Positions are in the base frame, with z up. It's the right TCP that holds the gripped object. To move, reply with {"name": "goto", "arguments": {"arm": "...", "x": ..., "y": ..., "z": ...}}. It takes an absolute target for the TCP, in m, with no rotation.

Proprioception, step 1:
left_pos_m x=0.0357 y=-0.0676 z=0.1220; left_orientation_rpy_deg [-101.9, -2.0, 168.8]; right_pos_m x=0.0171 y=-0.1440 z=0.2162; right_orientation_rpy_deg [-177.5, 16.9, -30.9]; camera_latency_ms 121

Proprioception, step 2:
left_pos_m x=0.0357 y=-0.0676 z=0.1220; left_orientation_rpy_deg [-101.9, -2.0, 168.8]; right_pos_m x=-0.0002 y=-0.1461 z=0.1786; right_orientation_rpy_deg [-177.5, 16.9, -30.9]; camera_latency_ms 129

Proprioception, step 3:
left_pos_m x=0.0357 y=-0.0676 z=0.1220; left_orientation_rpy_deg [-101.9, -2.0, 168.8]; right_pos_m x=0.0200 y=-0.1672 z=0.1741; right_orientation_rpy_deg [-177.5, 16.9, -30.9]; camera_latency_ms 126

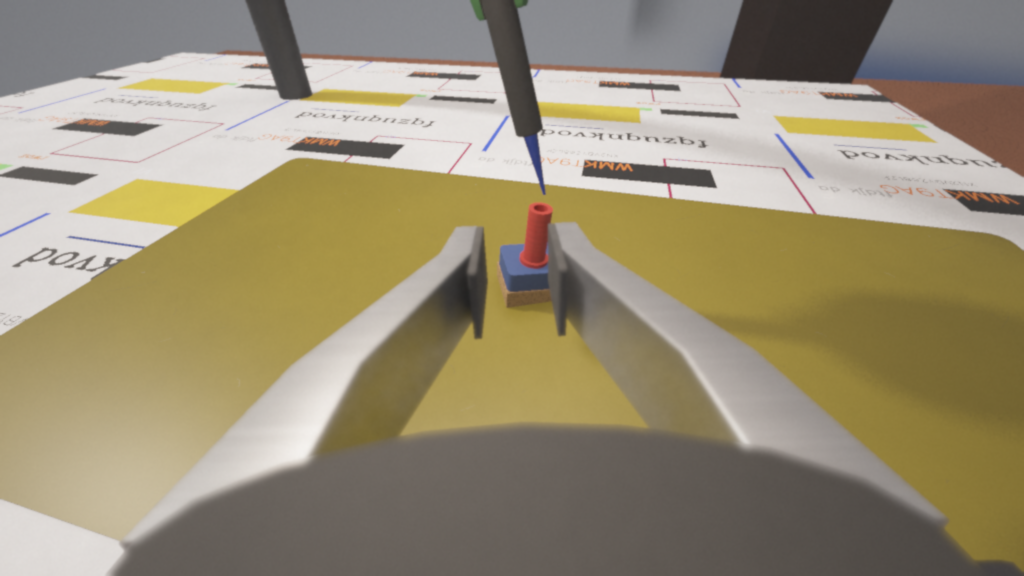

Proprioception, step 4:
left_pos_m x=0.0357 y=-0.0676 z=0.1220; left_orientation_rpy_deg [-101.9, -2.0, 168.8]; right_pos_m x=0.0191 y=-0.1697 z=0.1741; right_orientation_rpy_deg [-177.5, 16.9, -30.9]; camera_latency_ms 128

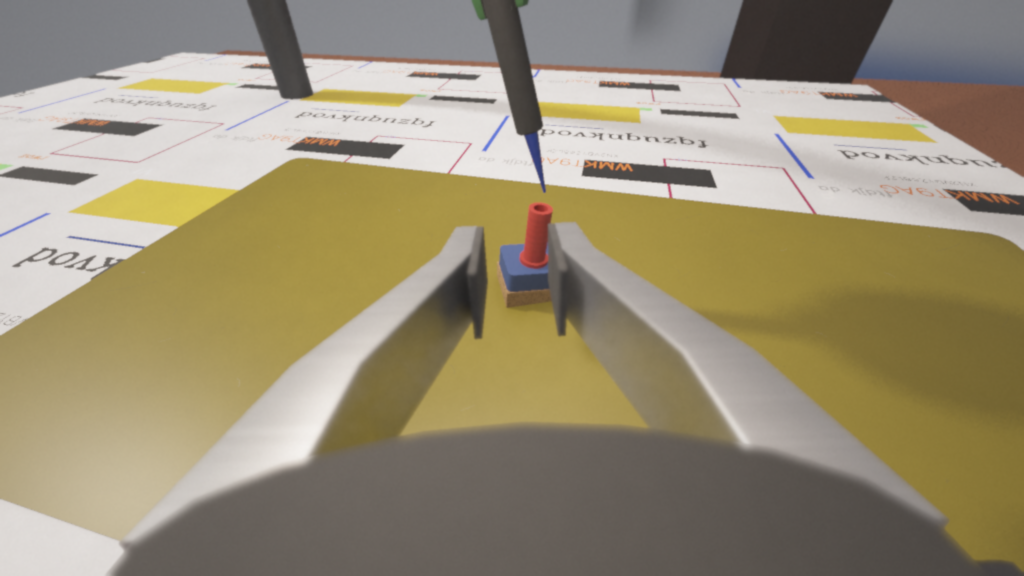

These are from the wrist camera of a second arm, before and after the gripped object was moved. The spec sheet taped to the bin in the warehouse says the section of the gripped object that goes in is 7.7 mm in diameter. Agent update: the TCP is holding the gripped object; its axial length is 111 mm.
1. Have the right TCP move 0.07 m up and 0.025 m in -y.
{"name": "goto", "arguments": {"arm": "right", "x": 0.0191, "y": -0.1947, "z": 0.2441}}
